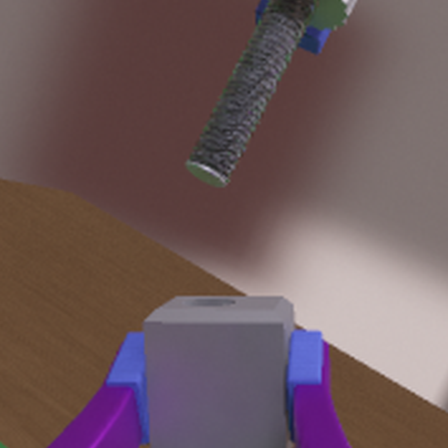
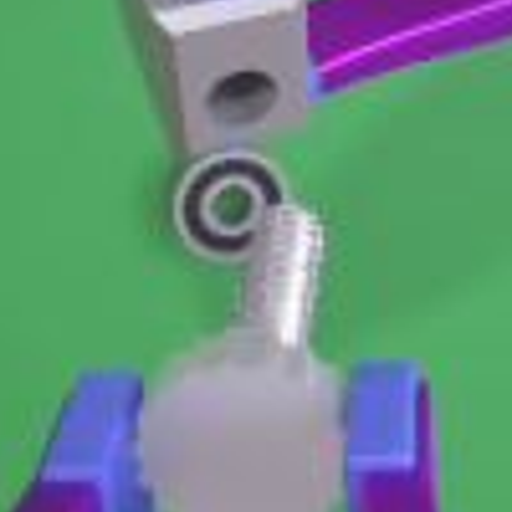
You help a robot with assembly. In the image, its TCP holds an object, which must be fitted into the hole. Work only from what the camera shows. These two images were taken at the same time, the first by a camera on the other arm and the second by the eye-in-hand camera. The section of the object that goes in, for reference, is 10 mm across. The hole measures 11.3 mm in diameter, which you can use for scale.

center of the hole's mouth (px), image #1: (208, 302)
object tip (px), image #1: (205, 176)
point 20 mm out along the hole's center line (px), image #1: (205, 209)
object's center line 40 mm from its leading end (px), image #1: (286, 18)
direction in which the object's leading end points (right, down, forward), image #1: [-0.42, 0.90, -0.13]
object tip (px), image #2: (287, 235)
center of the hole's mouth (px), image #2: (241, 99)
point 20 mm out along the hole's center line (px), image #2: (281, 196)
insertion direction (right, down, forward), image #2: [-0.35, -0.78, 0.52]
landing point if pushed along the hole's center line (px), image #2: (232, 101)
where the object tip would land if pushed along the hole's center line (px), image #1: (209, 301)

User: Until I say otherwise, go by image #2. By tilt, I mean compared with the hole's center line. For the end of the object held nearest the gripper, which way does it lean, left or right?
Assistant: left

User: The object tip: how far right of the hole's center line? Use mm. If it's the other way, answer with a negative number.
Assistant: -1.4

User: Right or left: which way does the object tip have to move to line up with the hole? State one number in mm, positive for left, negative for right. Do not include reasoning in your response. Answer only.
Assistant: -1.4

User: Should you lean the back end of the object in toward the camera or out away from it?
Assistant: away

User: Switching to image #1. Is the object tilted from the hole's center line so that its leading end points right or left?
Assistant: left

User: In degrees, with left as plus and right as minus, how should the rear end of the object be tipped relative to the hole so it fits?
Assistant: +28.1°
